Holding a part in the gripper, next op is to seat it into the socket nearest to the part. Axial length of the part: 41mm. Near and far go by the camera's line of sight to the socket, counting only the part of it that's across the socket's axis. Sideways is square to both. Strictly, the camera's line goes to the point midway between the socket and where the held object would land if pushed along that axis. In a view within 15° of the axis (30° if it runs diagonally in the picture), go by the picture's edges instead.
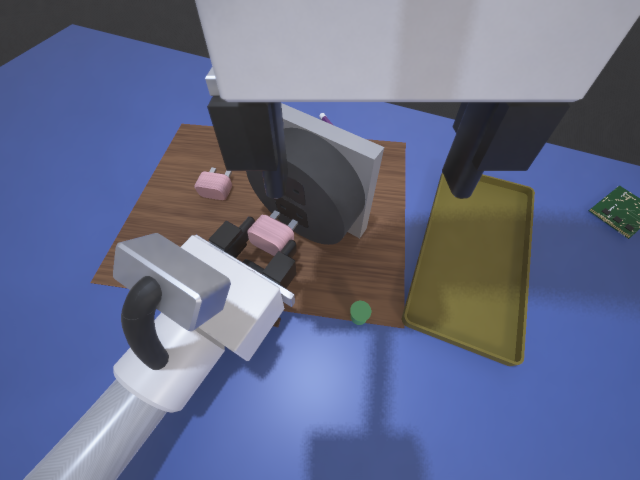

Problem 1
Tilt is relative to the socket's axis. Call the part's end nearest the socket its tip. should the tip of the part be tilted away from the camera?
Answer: no
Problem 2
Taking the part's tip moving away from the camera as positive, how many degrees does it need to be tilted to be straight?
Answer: -10°
